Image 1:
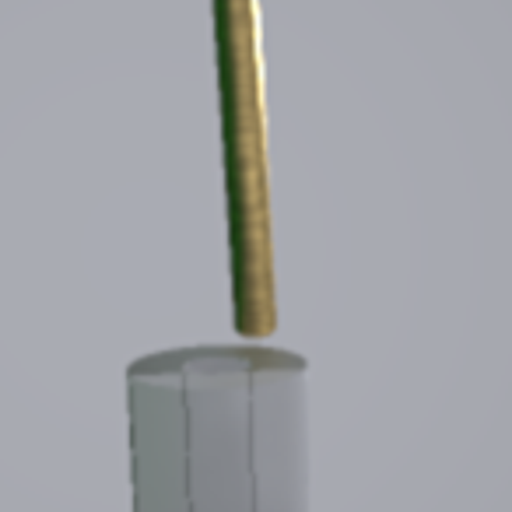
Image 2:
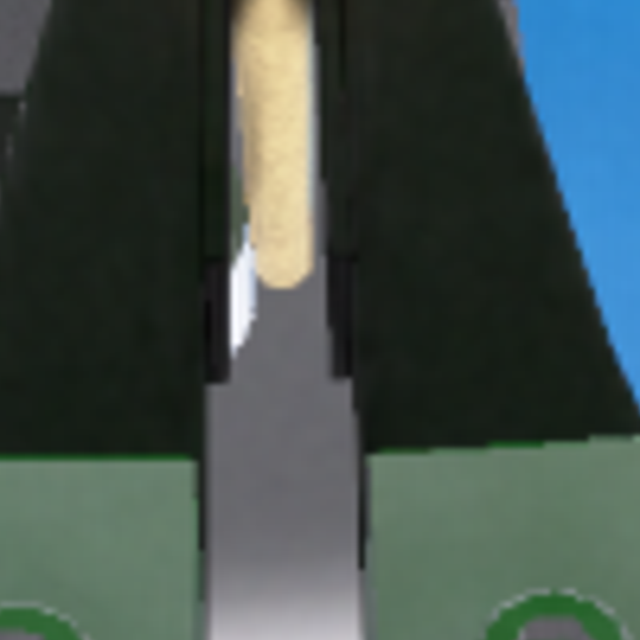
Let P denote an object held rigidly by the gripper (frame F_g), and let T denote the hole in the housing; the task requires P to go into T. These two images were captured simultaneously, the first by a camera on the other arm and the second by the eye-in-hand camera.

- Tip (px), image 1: x=256, y=334
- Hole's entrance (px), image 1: x=217, y=365
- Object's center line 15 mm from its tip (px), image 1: x=246, y=174
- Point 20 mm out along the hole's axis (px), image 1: x=208, y=130
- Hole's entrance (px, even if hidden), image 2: x=138, y=217
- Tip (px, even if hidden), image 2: x=282, y=261
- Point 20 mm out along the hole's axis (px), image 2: x=118, y=142
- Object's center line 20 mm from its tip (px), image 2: x=279, y=183
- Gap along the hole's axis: 0.3 mm
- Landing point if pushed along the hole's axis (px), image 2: x=282, y=262
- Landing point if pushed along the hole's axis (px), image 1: x=256, y=338
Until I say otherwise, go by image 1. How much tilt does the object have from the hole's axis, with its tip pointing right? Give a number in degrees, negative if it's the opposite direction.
2
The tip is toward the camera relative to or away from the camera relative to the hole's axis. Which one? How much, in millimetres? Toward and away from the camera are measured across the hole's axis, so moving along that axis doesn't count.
10.0 mm away
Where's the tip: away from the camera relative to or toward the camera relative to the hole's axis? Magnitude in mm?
10.0 mm away
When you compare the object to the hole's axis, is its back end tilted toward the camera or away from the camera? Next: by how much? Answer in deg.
0°
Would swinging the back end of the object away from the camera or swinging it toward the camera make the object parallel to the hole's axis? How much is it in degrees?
0°
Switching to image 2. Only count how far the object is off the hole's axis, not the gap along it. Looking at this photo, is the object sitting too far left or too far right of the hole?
It's sitting too far right.
